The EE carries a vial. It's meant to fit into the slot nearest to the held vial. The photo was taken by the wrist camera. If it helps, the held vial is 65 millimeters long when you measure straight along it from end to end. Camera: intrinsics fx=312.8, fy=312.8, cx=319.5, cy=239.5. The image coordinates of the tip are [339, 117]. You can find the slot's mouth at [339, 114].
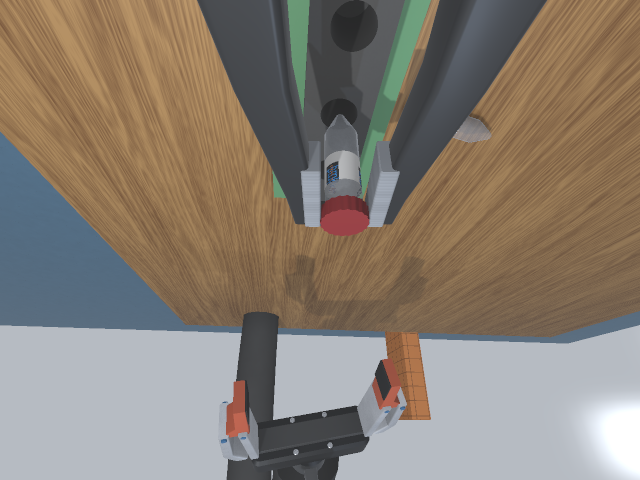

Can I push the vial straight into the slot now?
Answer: Yes. It's lined up and straight, so guide it straight in.
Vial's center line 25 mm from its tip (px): [341, 153]
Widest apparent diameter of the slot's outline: 37 px
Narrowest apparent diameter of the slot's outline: 31 px
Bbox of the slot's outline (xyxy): [320, 98, 357, 129]
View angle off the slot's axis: 39°
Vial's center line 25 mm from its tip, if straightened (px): [341, 153]
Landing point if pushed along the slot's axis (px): [339, 113]
